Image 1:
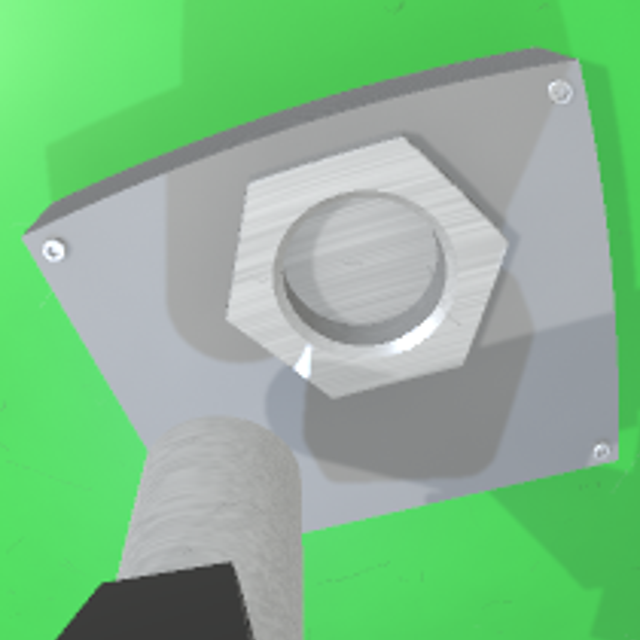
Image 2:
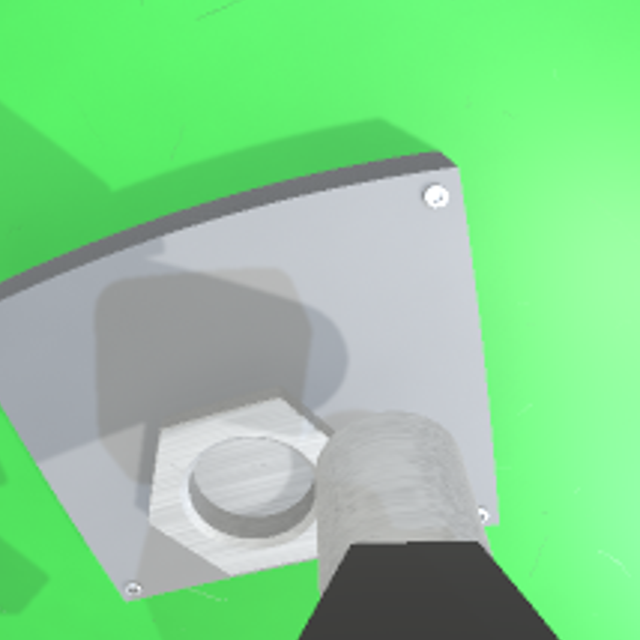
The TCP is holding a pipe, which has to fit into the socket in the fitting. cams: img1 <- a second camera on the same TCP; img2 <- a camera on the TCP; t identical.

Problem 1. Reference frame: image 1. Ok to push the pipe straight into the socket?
Not yet. Move the pipe 29 mm right and 28 mm closer to the camera. Then slide it straight in.
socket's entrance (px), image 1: (366, 279)
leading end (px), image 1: (221, 480)
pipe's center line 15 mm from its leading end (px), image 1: (215, 537)
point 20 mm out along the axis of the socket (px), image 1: (379, 326)
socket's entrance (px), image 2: (251, 496)
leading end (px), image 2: (389, 474)
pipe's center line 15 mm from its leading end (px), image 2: (398, 523)
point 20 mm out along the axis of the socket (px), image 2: (247, 549)
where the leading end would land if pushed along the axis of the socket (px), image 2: (377, 404)
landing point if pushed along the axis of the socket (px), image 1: (230, 399)
